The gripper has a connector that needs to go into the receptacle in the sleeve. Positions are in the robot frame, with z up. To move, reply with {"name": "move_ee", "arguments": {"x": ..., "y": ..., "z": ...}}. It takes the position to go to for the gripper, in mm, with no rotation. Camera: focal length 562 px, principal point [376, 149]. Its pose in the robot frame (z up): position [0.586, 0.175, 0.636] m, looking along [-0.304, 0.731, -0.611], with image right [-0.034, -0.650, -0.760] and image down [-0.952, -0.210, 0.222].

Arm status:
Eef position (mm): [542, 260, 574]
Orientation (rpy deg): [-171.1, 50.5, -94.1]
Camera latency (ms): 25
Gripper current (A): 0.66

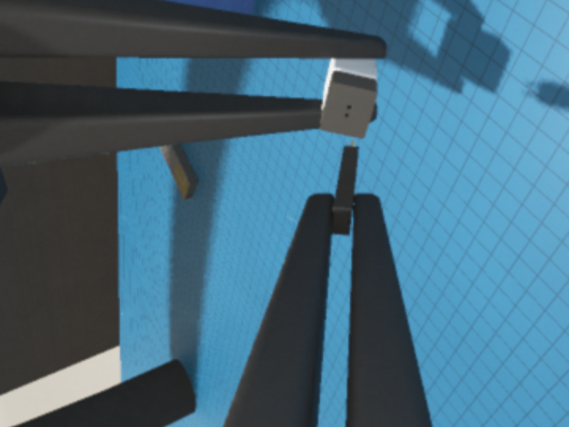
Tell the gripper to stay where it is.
{"name": "move_ee", "arguments": {"x": 542, "y": 260, "z": 574}}

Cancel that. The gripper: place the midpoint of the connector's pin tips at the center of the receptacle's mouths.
{"name": "move_ee", "arguments": {"x": 548, "y": 269, "z": 567}}
